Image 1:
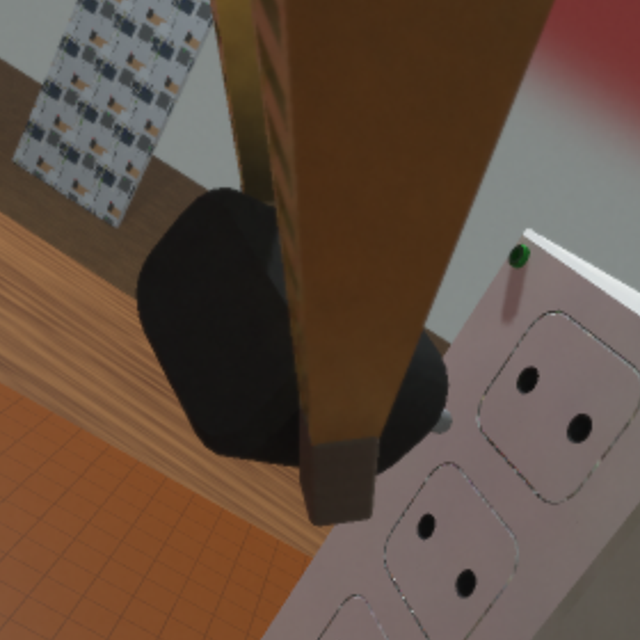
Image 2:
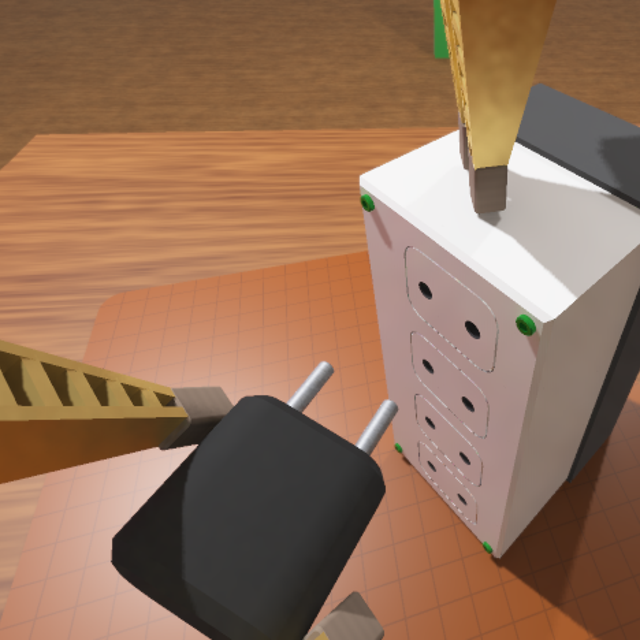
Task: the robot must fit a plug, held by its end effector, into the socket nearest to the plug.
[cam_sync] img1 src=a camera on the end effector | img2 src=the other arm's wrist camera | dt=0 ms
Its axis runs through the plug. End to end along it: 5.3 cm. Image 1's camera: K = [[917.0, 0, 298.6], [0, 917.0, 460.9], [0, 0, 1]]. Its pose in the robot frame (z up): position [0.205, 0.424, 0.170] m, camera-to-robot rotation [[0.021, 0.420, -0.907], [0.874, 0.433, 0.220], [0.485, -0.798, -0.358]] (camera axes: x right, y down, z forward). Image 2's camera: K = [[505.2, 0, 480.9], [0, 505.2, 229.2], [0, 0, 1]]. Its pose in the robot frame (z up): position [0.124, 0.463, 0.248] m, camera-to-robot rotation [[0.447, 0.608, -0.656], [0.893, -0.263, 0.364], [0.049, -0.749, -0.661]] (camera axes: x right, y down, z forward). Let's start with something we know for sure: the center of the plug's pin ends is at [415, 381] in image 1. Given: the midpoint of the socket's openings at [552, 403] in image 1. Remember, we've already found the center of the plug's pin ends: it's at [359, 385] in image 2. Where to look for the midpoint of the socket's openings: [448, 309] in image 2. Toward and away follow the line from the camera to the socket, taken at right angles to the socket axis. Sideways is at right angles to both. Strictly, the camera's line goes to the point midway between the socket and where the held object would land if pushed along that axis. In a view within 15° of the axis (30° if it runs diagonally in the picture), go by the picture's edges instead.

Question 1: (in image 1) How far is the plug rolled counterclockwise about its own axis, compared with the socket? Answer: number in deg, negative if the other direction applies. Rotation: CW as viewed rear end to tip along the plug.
-14
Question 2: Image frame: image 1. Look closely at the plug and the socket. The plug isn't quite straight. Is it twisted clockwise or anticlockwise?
clockwise
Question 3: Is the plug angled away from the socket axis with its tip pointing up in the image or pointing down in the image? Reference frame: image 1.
Up
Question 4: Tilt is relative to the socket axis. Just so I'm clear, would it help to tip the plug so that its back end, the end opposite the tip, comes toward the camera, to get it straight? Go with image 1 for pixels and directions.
No
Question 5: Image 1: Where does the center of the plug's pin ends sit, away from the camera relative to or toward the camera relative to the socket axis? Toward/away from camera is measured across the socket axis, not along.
Away
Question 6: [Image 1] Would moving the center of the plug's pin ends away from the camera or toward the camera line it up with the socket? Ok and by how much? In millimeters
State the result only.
Toward, 3.2 mm
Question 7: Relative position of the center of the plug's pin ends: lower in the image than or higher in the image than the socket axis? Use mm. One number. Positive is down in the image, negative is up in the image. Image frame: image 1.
6.3
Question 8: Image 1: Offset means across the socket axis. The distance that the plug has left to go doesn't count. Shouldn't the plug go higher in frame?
Yes
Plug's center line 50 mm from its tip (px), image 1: [225, 319]
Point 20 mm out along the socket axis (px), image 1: [476, 369]
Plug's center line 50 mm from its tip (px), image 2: [203, 601]
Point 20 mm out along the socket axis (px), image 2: [389, 351]
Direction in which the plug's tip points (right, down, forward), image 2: [0.38, -0.55, 0.74]
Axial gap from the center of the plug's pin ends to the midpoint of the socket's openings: 29.0 mm
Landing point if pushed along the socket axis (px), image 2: [444, 322]
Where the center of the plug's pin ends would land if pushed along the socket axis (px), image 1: [527, 428]
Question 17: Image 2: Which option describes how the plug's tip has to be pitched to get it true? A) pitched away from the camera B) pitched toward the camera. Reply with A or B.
B
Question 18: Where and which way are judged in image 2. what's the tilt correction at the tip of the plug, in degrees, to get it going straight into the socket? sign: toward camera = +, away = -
+14°
